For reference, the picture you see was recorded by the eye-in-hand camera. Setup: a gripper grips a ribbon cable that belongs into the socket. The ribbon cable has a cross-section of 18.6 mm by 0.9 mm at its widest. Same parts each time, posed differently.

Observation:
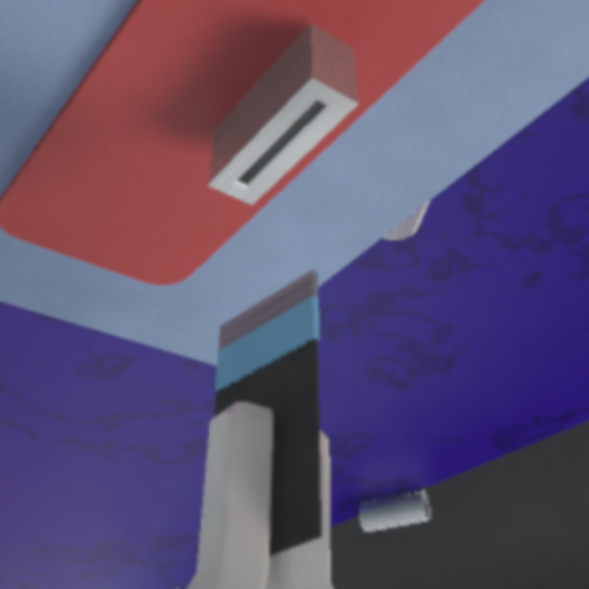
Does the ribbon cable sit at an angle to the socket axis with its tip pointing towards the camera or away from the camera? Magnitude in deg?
0°

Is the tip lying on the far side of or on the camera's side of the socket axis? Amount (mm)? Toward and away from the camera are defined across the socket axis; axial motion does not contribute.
far side, 12 mm

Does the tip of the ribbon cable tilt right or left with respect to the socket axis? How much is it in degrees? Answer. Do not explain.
0°

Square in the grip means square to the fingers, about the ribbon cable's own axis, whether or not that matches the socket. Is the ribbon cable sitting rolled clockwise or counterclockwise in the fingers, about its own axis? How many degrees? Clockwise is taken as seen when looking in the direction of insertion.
clockwise, 8°
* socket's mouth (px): (279,146)
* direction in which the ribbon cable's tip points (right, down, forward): [-0.07, -0.77, 0.64]

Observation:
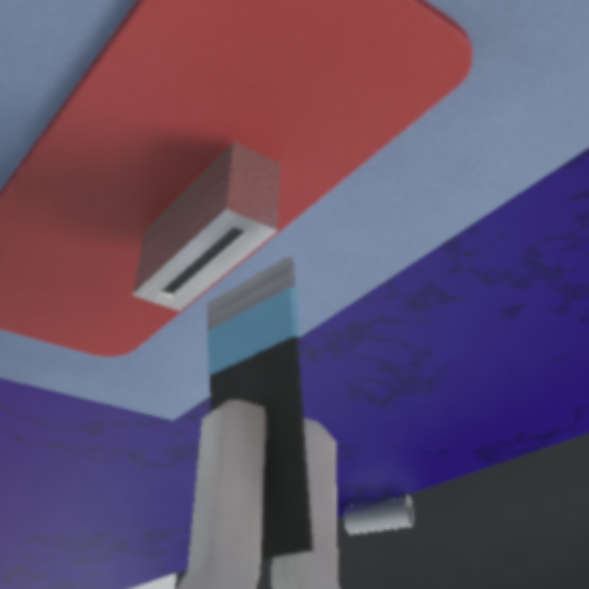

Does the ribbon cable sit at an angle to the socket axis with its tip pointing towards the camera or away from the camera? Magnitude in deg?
towards, 11°

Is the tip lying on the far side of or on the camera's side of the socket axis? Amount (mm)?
camera's side, 3 mm

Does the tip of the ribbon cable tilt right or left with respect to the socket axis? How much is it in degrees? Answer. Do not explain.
left, 7°

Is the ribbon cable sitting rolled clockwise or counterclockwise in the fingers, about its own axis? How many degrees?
clockwise, 2°
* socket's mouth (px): (201,264)
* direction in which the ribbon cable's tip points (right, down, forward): [-0.11, -0.90, 0.43]

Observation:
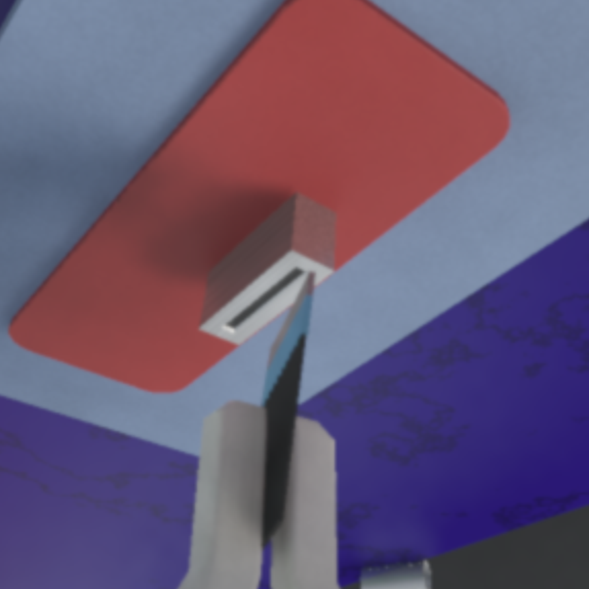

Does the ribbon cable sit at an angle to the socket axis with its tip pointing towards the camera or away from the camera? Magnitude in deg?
away, 4°

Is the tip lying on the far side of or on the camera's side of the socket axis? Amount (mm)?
camera's side, 7 mm

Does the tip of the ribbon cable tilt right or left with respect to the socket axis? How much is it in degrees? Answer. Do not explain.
right, 3°

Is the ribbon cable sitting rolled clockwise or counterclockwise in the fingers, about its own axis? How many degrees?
counterclockwise, 18°
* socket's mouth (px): (263,301)
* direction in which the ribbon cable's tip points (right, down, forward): [0.03, -0.69, 0.72]
